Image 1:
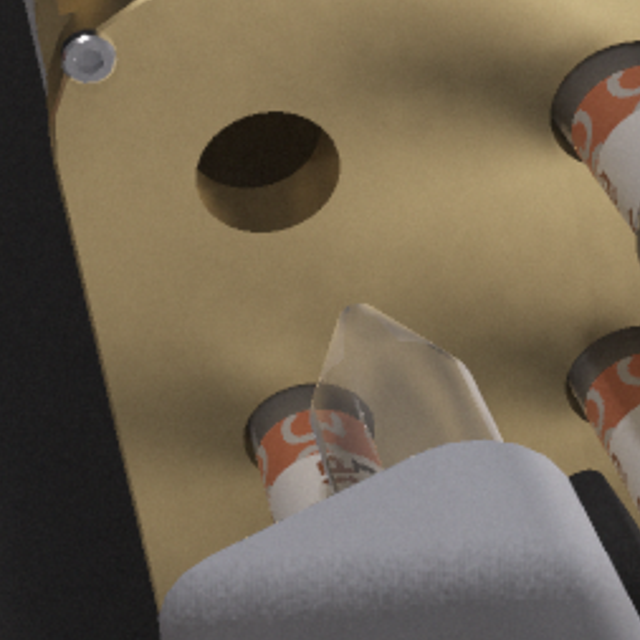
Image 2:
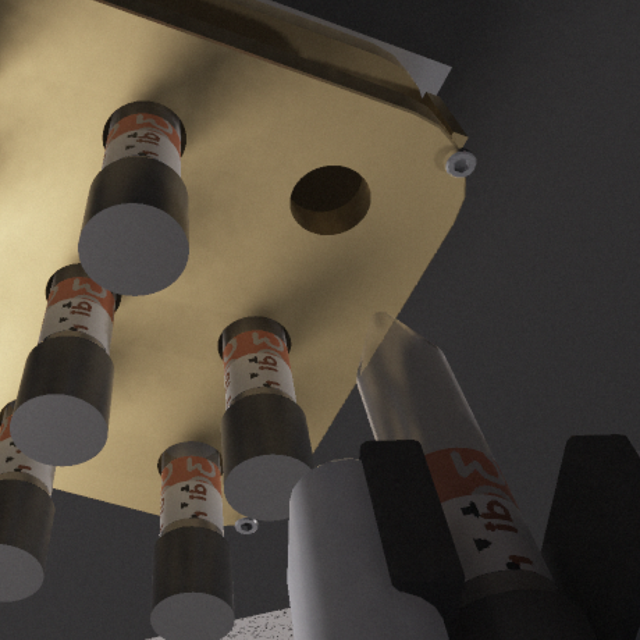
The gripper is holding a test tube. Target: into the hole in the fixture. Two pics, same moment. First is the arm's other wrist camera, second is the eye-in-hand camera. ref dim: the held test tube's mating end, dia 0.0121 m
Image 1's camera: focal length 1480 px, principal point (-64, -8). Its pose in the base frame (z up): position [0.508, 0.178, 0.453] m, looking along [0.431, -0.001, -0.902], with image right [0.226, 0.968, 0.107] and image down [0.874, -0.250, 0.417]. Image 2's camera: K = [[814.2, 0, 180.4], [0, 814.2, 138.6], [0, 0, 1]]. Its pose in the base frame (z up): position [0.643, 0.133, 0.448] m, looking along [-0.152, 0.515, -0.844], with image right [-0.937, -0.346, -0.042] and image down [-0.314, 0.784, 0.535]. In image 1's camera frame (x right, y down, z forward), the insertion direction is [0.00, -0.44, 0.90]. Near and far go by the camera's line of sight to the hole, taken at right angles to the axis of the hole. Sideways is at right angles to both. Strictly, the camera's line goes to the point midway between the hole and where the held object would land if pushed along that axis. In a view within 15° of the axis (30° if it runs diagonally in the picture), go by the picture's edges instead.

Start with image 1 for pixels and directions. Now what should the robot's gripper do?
Swing the test tube's back end 3° further from the camera, pivoting on its tip. Move the test tube 2.9 mm to the left and 3.6 mm further from the camera. Then push it straight in.
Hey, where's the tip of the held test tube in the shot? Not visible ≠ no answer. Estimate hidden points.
(357, 318)
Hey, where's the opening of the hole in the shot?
(267, 173)
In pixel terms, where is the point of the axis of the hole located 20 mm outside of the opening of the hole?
(313, 302)
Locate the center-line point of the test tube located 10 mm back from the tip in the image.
(390, 401)
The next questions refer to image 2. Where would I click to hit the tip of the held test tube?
(380, 319)
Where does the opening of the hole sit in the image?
(330, 201)
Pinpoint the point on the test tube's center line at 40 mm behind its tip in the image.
(483, 576)
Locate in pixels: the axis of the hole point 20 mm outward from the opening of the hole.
(351, 268)
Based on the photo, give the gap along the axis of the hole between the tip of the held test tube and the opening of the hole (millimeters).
27.8 mm
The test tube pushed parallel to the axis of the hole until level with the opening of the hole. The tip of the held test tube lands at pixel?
(346, 218)
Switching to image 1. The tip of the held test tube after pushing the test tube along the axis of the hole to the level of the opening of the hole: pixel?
(285, 134)
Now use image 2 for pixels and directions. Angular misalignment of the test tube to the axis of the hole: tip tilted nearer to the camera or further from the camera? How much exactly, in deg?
nearer, 1°
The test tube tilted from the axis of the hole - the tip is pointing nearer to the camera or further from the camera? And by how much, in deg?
nearer, 1°
